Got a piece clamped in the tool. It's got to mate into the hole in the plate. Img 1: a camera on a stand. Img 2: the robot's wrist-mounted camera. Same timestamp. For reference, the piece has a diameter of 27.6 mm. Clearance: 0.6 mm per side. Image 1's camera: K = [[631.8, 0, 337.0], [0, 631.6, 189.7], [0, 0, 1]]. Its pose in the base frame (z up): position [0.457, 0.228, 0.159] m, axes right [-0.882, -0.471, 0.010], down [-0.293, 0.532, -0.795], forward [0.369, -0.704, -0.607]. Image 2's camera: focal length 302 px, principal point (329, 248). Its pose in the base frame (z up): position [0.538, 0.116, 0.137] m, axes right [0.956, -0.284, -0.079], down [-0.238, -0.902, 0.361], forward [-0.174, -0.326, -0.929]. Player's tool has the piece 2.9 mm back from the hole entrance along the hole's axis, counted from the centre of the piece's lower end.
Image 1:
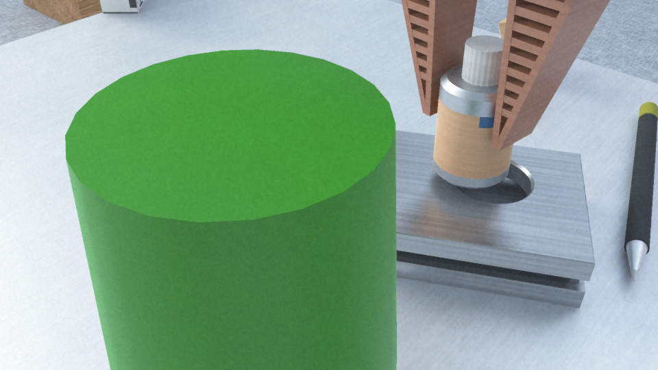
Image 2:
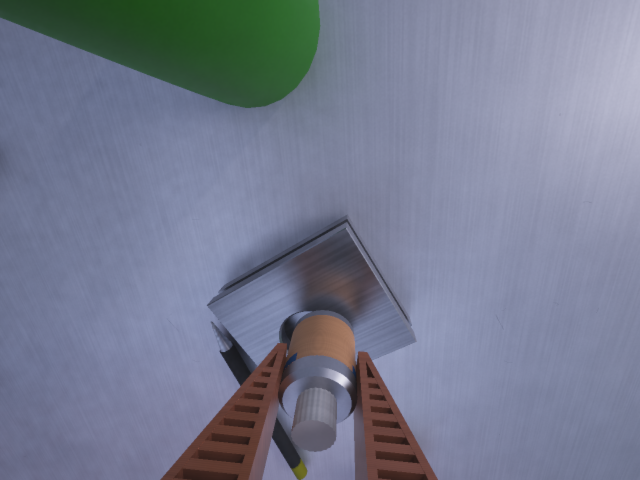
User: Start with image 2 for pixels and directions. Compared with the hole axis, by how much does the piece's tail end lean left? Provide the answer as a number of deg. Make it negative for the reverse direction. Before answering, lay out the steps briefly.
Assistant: Leading end at (324, 333)
30 mm back along its center line: (318, 385)
If it were straight, that would be at (316, 384)
The difference has a component of 2.7 px right
At about 2.74 px/mm, that's 2.7 / 2.74 = 1.0 mm
Its tail end leans asin(1.0 / 30) = 2° that way, so its leading end points left
So: -2

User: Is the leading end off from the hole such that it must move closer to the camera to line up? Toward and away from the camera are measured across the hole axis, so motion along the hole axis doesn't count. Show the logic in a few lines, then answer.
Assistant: Image 2: leading end at (324, 333), hole at (310, 338)
Image 1: leading end at (469, 170), hole at (492, 178)
Let g be the gap along the axis, d the offset away from image 2's camera, and s the offset to the right in image 2
s ≈ 5.7 mm
In image 2 it looks -3.3 mm out along the axis: 0.63 g + 0.78 d - 0.02 s = -3.3
In image 1 it looks -8.4 mm across the axis (right is positive): 0.6 d - 0.8 s = -8.4
Solving: g = 2.9 mm, d = -6.4 mm
So: No

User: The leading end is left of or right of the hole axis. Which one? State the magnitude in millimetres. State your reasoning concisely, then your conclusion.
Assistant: Leading end at (324, 333), hole at (310, 338)
Gap along the axis ≈ 2.9 mm
Pushed straight in, it lands at (324, 329)
Its miss has a component of 12.1 px right
Scale that way ≈ 2.13 px/mm
Offset = 12.1 / 2.13 = 5.7 mm
So: 5.7 mm right

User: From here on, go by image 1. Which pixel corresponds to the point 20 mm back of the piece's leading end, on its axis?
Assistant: (476, 123)

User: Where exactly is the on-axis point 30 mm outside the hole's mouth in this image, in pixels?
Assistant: (505, 107)

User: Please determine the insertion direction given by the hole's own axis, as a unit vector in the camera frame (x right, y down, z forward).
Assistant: [-0.01, 0.79, 0.61]

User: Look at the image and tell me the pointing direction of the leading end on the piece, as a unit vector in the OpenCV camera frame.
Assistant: [0.01, 0.81, 0.59]

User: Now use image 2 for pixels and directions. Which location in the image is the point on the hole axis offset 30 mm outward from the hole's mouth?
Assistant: (299, 388)

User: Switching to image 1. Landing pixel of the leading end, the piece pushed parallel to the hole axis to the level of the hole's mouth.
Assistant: (468, 176)
